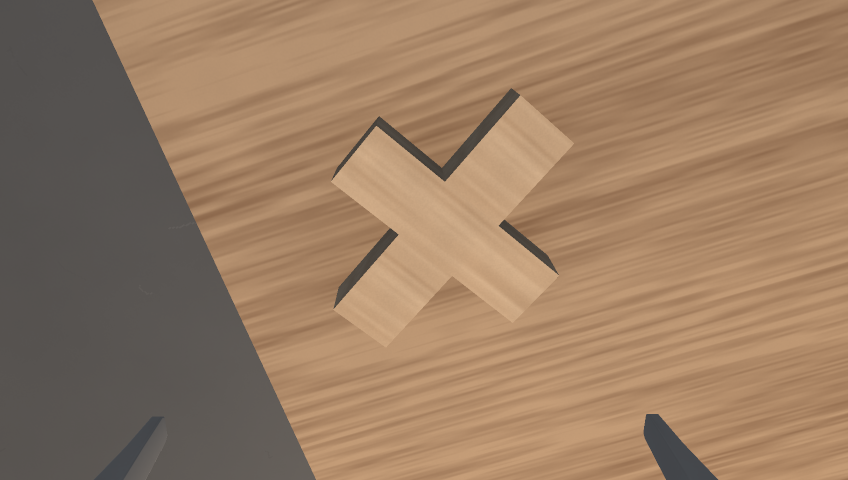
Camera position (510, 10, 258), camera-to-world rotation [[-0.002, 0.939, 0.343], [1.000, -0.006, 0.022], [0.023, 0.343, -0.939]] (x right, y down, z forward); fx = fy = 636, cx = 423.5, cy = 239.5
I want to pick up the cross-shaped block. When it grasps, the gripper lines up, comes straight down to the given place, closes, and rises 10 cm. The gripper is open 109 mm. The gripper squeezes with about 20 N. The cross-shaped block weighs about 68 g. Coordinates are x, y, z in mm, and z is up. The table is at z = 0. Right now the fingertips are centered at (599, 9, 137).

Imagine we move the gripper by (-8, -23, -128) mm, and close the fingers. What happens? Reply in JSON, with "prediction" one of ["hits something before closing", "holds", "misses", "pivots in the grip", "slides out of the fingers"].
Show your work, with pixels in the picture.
Open fingertips: (218, 217) and (483, 218)
Their height above the table: 8 mm
Way in: a finger hits the cross-shaped block at (487, 235).
Answer: {"prediction": "hits something before closing"}
